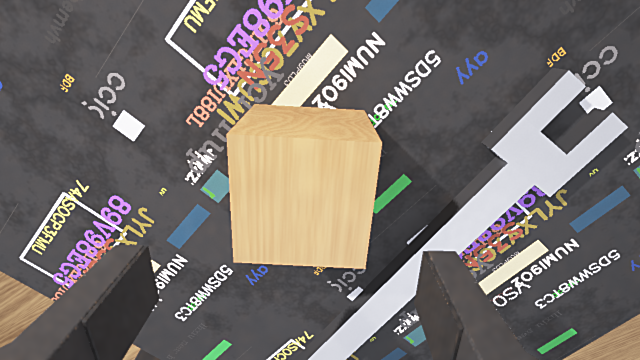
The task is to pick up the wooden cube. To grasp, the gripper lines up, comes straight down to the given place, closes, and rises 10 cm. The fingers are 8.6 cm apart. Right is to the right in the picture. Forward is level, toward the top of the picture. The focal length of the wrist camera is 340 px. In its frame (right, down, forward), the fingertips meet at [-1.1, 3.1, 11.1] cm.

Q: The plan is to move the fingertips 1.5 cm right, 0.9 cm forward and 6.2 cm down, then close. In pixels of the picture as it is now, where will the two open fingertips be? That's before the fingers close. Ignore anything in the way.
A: [239, 174] and [417, 177]

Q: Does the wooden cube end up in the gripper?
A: Yes.
